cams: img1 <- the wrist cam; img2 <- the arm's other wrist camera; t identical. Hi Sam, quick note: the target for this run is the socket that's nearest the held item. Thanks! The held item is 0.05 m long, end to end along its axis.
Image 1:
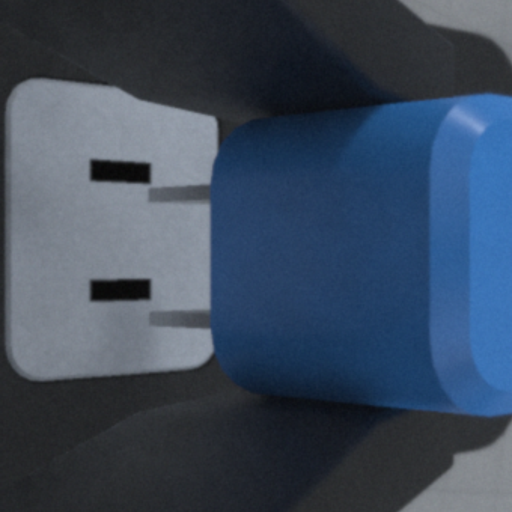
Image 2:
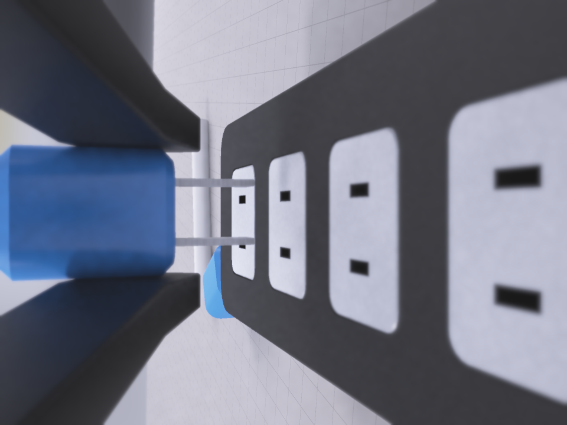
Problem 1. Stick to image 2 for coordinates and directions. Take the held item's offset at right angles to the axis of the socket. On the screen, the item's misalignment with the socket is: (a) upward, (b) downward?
(a) upward
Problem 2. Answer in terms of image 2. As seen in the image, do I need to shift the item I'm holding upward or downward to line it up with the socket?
downward
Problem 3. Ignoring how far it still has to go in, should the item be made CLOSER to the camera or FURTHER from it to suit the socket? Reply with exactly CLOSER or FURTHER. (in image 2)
CLOSER
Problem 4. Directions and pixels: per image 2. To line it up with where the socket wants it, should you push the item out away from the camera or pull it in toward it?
Pull in
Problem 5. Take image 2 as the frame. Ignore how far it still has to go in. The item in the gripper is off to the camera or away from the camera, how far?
Away from the camera, 1.4 mm.
